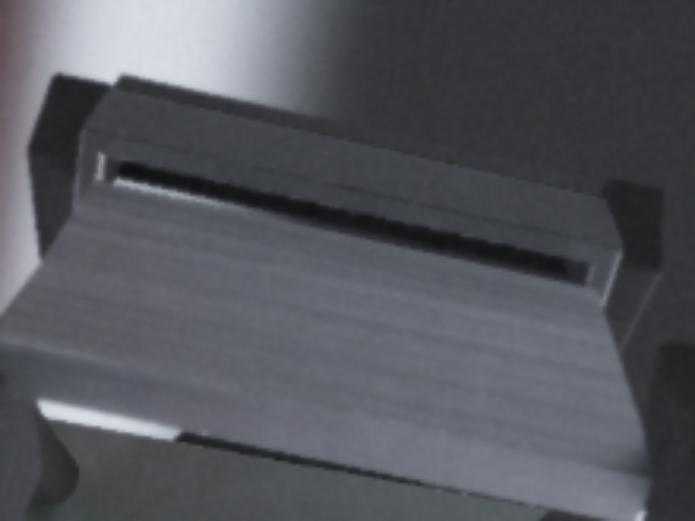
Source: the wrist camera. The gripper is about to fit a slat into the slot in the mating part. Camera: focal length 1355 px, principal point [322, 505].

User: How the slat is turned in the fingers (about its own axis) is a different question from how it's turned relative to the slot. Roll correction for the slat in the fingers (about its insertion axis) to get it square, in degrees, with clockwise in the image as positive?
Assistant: -12.8°
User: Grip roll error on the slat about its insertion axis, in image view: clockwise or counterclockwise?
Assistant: clockwise
